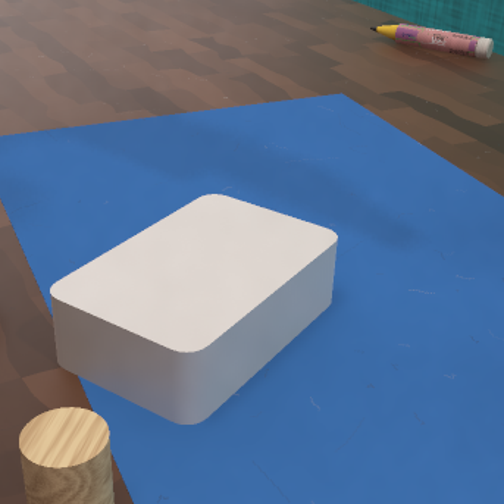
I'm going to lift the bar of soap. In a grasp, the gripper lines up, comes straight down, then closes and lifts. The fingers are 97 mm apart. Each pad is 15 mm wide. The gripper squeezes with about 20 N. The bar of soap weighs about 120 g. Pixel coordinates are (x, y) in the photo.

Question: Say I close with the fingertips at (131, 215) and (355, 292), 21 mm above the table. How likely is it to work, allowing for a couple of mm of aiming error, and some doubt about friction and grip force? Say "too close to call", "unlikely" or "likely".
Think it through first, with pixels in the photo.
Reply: Way in: clear.
The fingers overlap it by 7 mm from their tips.
Width at the pads: 59 mm
Once gripped, the pads press on it head-on.
Weight: about 120 g
Center of mass: (202, 294), 22 mm horizontally from the middle of where it's gripped
The pads can hold that.
Answer: likely
